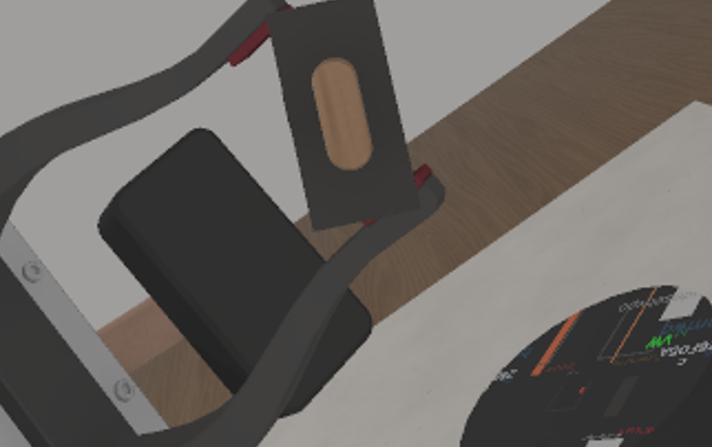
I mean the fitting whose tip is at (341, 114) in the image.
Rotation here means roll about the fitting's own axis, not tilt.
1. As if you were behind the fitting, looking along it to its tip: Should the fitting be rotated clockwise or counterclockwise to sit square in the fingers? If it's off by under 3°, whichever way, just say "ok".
Clockwise
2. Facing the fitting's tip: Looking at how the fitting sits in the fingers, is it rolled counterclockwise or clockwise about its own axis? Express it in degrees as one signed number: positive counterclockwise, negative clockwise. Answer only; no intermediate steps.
-28
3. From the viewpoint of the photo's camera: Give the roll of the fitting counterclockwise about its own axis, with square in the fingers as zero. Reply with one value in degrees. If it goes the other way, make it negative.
-28
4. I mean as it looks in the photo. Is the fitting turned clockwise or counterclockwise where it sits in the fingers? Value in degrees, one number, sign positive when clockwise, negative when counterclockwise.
+28
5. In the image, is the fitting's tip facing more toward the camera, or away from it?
Toward
